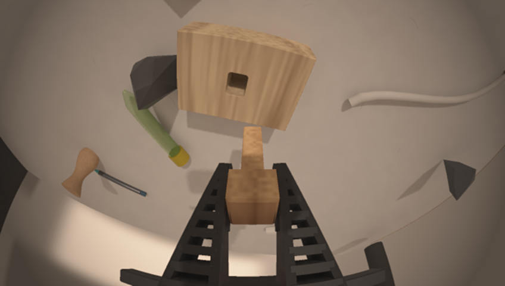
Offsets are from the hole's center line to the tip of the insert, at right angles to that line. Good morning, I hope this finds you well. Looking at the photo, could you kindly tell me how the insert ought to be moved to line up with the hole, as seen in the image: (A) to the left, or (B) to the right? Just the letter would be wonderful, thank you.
A
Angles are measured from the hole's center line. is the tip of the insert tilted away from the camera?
yes
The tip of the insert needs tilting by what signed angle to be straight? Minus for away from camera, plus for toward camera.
+10.4°
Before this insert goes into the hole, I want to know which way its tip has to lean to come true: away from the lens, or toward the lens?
Toward the lens
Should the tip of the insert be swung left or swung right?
It should be swung right.
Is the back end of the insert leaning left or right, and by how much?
Right, 2.8°
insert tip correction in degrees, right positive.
2.8
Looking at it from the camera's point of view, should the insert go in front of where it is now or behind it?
front
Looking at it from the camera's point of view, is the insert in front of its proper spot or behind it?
behind
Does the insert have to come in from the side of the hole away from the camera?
Yes
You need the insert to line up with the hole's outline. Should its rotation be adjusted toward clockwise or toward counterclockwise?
It should be adjusted toward clockwise.
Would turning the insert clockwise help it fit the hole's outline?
Yes.
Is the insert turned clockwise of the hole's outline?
No.
